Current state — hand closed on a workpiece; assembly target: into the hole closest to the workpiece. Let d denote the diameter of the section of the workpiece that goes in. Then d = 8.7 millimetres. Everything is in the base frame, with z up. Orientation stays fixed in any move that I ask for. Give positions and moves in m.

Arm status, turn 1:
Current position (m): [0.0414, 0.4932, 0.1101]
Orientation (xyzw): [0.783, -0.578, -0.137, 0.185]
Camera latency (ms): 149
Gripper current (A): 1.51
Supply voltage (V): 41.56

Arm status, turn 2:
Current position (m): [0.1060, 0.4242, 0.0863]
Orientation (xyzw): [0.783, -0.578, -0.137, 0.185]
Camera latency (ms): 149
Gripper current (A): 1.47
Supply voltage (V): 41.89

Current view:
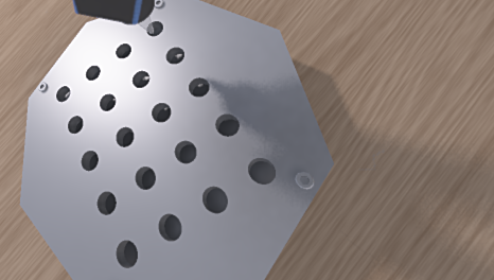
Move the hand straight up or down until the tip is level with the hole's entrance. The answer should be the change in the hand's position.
[0.0000, 0.0000, -0.0255]
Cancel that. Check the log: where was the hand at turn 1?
[0.0414, 0.4932, 0.1101]
